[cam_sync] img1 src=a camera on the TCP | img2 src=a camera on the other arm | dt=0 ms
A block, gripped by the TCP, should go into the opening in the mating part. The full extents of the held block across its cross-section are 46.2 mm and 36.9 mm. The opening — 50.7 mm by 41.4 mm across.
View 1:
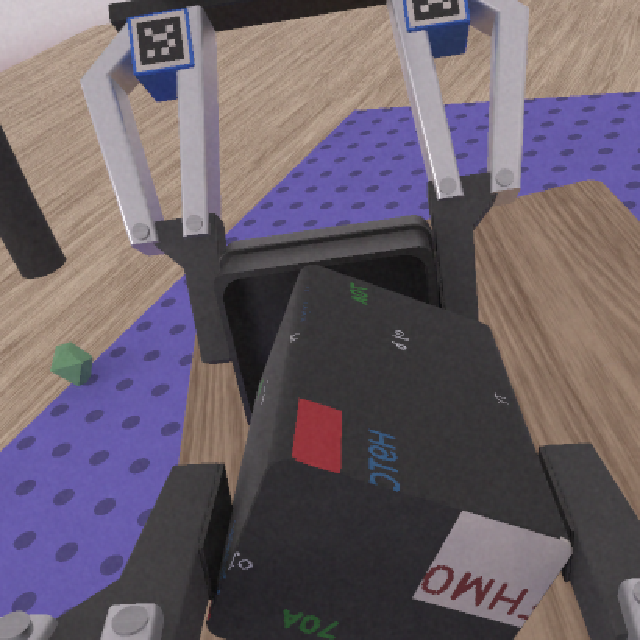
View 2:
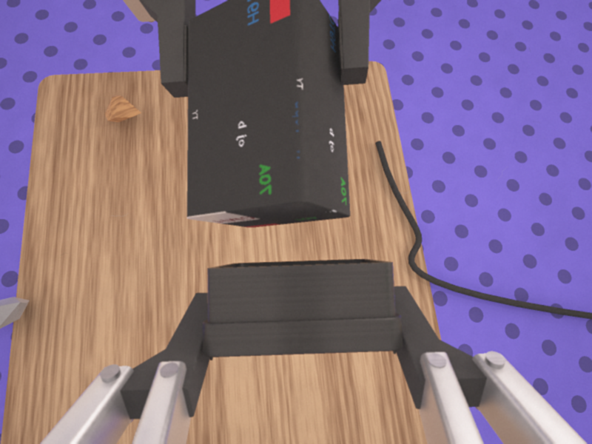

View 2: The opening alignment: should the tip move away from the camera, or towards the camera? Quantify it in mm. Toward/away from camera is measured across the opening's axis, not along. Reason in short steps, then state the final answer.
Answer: View 2: tip at (271, 217), opening at (300, 262)
View 1: tip at (372, 362), opening at (335, 344)
Let g be the gap along the axis, d the offset away from view 2's camera, and s the offset to the right in view 2
s ≈ -9.5 mm
In view 2 it looks 15.8 mm out along the axis: 1.0 g + 0.03 d = 15.8
In view 1 it looks 3.6 mm out along the axis: 0.41 g + 0.88 d + 0.24 s = 3.6
Solving: g = 15.8 mm, d = -0.7 mm
Answer: away, 0.7 mm

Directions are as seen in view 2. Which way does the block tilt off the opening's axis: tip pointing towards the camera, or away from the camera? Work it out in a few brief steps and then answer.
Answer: Tip at (271, 217)
50 mm back along its center line: (268, 82)
If it were straight, that would be at (267, 78)
The difference has a component of 3.6 px away from the camera
At about 1.36 px/mm, that's 3.6 / 1.36 = 2.6 mm
Its tail end leans asin(2.6 / 50) = 3° that way, so its tip points towards the camera
Answer: towards

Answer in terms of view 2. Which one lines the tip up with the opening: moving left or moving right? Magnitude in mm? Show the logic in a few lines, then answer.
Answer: Tip at (271, 217), opening at (300, 262)
Gap along the axis ≈ 15.8 mm
Pushed straight in, it lands at (272, 263)
Its miss has a component of 27.7 px left
Scale that way ≈ 2.9 px/mm
Offset = 27.7 / 2.9 = 9.6 mm
Answer: right, 9.6 mm

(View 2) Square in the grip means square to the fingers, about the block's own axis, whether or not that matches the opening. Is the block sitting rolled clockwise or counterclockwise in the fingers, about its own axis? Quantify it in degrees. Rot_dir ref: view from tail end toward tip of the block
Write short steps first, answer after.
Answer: Across its tip, its midline runs from (220, 223) to (332, 210)
Square in the fingers, that would run from (206, 220) to (338, 214)
So it's rolled about 24° clockwise
Answer: clockwise, 24°

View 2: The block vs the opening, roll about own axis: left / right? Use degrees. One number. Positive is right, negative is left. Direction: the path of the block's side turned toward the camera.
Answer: -29

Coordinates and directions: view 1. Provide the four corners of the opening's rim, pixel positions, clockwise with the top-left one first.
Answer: (218, 281), (425, 251), (442, 402), (254, 426)

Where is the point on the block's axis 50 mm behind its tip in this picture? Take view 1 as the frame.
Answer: (379, 499)

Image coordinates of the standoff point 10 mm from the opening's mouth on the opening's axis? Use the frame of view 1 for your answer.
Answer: (333, 361)

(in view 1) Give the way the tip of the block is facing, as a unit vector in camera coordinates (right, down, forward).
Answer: [-0.01, -0.49, 0.87]

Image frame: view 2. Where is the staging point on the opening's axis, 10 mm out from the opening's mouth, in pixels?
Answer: (299, 233)

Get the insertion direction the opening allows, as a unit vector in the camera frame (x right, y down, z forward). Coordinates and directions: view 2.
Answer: [0.03, 1.00, -0.07]

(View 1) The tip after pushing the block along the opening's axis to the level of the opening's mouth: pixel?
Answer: (371, 335)

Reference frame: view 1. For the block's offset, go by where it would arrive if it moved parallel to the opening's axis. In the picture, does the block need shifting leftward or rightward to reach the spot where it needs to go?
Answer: It needs shifting leftward.

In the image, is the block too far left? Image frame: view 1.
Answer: No

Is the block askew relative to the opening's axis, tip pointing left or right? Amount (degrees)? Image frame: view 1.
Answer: left, 1°
